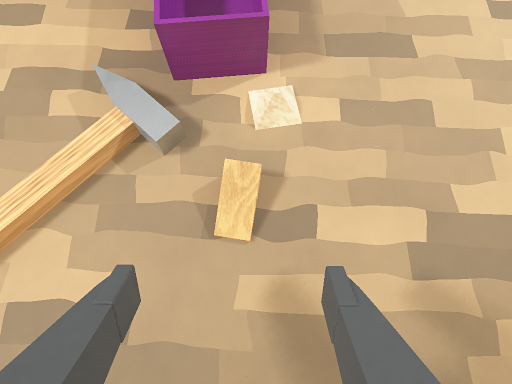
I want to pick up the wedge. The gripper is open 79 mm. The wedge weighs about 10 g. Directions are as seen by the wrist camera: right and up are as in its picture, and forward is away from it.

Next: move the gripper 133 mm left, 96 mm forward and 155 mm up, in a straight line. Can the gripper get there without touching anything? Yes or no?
Yes

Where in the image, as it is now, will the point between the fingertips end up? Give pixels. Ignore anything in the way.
(60, 34)
